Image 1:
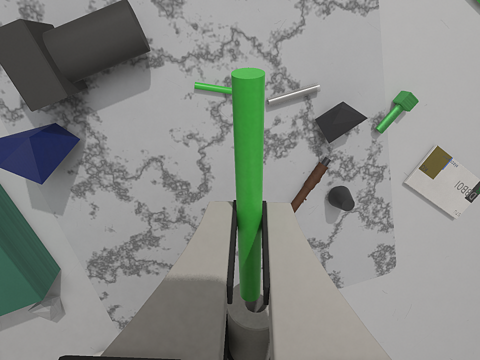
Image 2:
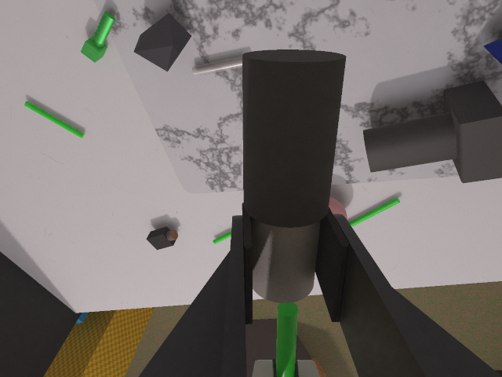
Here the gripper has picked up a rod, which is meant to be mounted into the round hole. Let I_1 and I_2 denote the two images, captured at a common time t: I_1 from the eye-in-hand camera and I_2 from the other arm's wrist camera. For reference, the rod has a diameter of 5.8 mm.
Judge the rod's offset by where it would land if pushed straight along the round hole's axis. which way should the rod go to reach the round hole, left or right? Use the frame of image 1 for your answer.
right
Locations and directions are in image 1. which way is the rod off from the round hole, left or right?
left
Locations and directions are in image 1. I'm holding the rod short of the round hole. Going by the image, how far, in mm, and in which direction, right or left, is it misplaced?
1.8 mm, left
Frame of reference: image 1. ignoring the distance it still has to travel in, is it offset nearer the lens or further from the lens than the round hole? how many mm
nearer the lens, 2.4 mm
